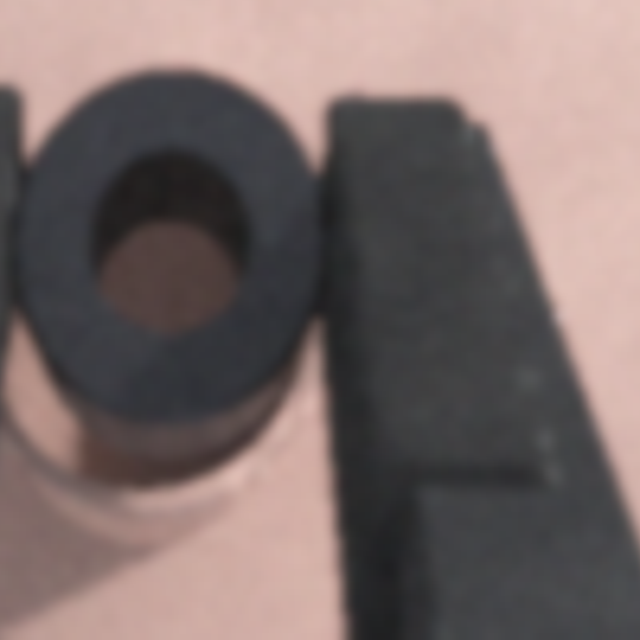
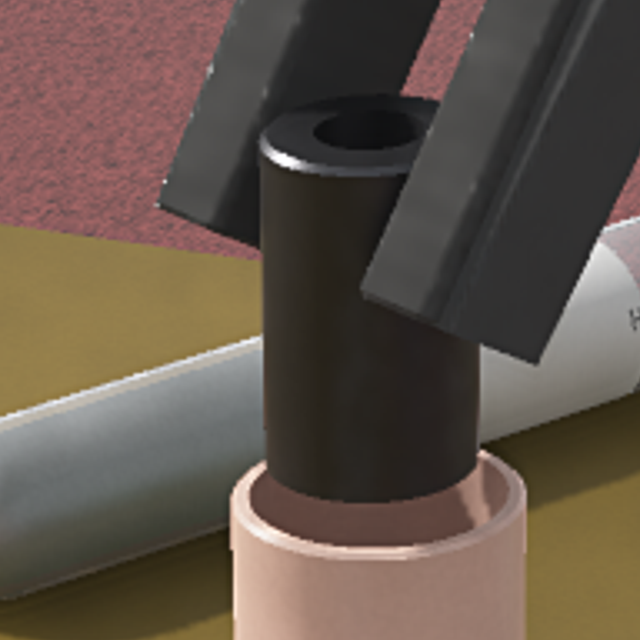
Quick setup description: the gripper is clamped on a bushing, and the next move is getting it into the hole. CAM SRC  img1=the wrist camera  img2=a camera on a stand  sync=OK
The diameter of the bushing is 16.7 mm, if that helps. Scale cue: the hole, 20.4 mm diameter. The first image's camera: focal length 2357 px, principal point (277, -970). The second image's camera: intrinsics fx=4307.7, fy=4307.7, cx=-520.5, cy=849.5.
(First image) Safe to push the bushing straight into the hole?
Yes. It's lined up and straight, so push it straight in.
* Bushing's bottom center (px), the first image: (167, 299)
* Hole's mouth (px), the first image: (150, 299)
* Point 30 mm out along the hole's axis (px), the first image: (149, 232)
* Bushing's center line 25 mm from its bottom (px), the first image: (169, 245)
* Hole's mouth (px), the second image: (378, 492)
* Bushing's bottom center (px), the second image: (371, 458)
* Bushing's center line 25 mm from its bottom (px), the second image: (369, 162)
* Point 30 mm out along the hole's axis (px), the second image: (375, 136)
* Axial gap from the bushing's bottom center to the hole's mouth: 2.5 mm
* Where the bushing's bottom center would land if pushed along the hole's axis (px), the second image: (371, 487)
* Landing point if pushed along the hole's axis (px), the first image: (167, 304)
